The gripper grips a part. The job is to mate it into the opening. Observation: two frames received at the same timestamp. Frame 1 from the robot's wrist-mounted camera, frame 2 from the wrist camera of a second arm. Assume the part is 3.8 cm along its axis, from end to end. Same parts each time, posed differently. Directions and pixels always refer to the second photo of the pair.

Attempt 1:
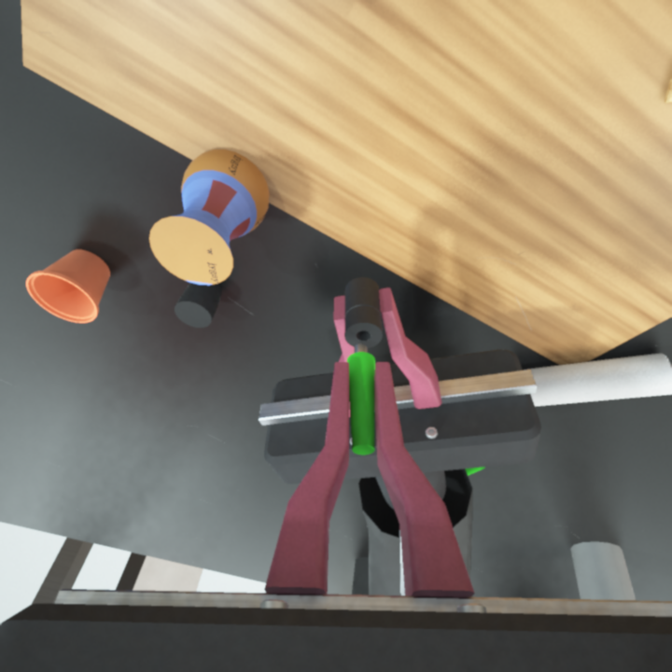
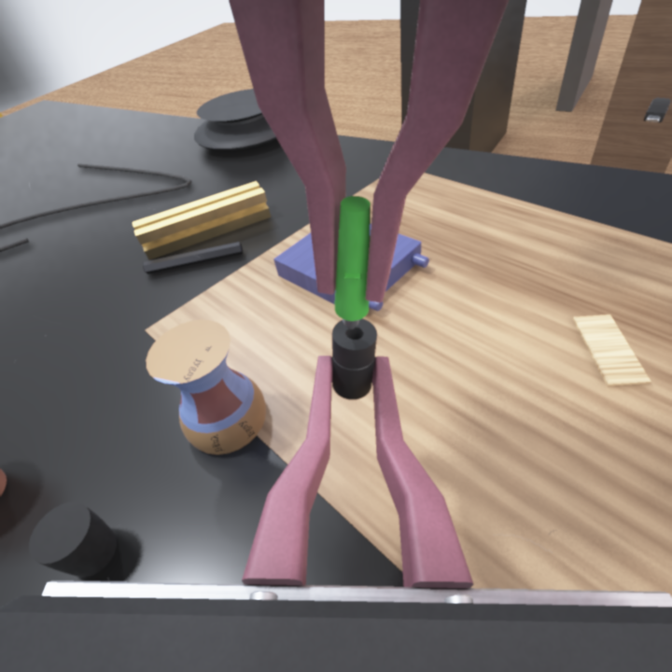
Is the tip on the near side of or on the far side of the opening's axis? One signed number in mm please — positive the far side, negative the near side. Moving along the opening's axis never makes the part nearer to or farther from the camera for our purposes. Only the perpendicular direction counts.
-0.4
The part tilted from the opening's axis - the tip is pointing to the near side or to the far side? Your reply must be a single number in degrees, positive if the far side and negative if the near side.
3
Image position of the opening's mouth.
[354, 333]
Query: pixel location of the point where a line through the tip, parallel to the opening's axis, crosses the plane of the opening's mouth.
[350, 333]

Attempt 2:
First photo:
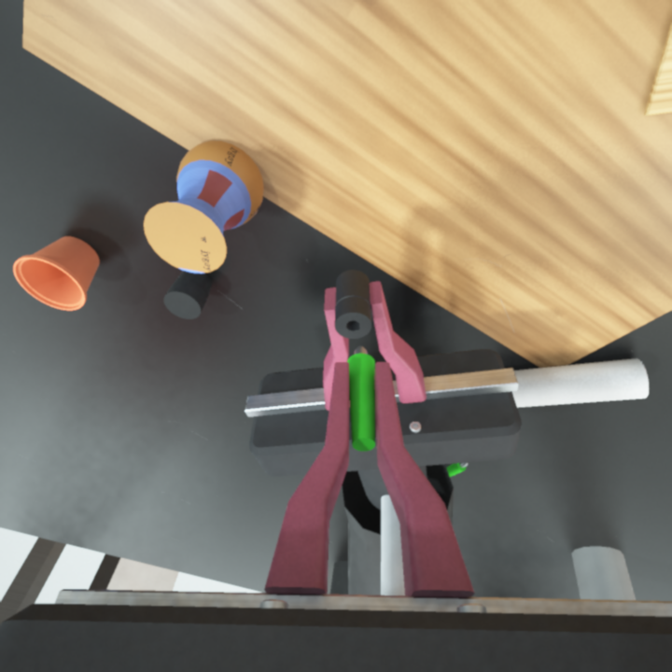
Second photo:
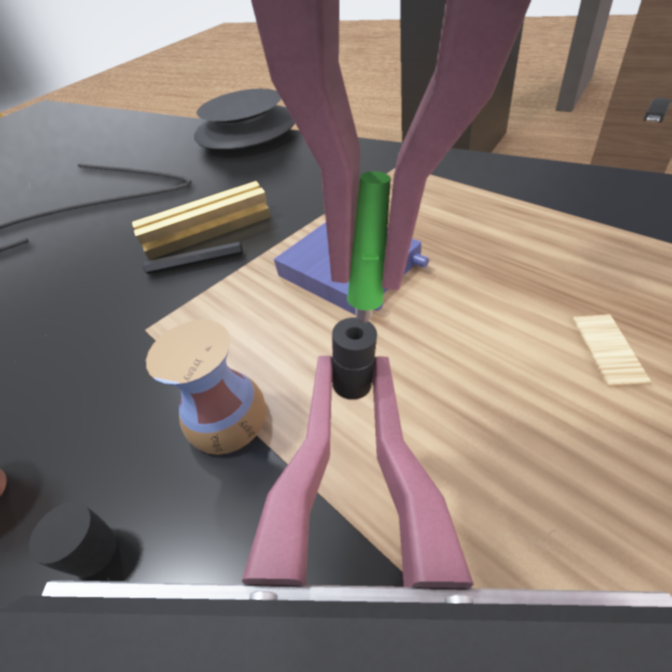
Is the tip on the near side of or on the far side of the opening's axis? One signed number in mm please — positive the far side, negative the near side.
-3.0
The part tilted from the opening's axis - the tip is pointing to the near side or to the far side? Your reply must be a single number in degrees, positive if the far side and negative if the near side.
-4
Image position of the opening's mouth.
[354, 333]
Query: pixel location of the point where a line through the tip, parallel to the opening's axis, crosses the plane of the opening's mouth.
[361, 341]

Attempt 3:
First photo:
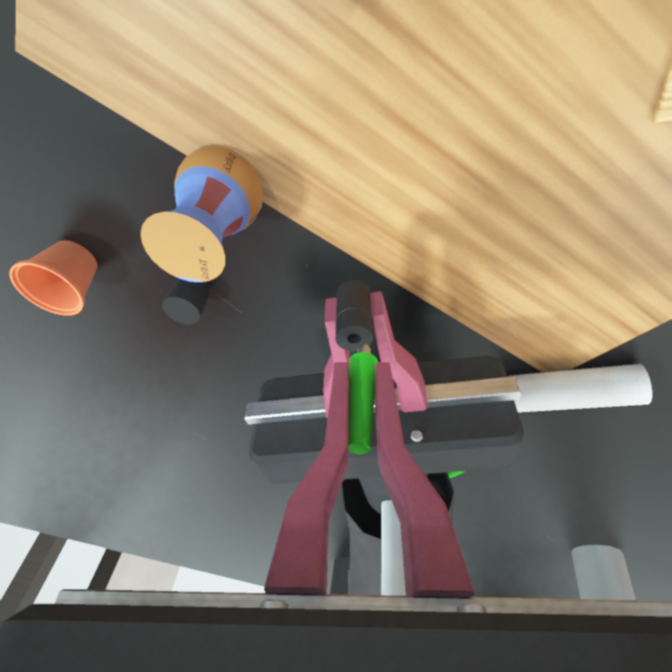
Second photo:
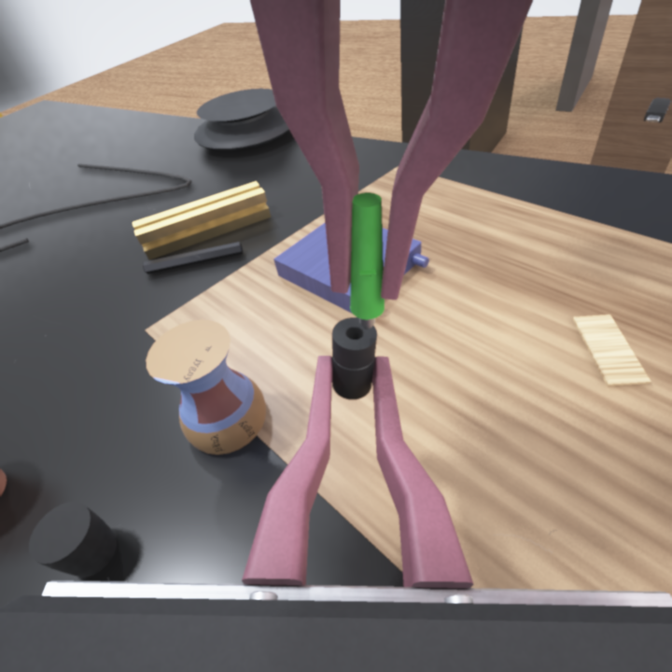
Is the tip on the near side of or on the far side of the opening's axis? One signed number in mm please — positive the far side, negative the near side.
-0.1
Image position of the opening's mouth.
[354, 333]
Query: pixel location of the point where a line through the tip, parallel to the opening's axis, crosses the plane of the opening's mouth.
[366, 334]

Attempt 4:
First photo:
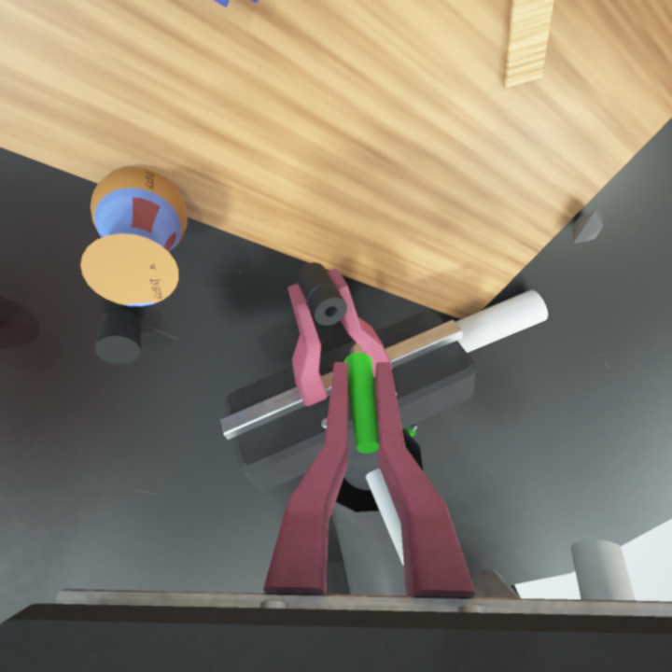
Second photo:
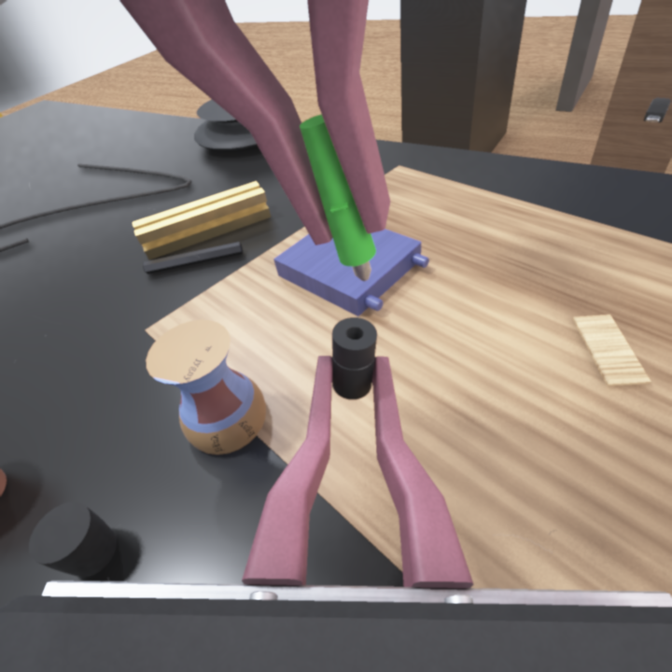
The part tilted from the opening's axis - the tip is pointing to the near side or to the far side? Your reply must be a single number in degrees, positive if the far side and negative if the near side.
-2
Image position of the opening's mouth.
[354, 333]
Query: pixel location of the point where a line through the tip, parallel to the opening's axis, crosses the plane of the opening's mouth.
[361, 333]
